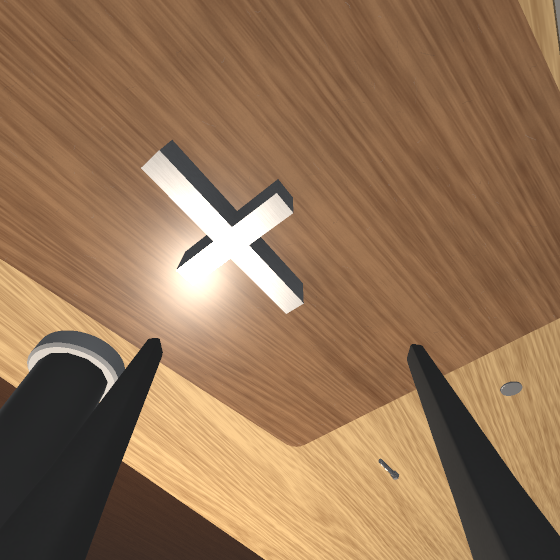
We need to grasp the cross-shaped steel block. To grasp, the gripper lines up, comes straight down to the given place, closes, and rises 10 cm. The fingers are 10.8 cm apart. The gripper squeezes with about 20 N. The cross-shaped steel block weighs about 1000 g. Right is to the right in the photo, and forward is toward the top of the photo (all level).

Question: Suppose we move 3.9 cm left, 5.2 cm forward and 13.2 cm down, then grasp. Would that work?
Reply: No.

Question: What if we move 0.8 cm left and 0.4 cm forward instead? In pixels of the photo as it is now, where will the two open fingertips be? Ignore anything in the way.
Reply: (141, 339) and (391, 345)

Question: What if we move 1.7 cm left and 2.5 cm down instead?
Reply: (142, 310) and (360, 315)

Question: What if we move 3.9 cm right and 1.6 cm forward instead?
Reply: (249, 319) and (513, 325)

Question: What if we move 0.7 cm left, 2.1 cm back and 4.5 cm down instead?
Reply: (178, 316) and (366, 321)
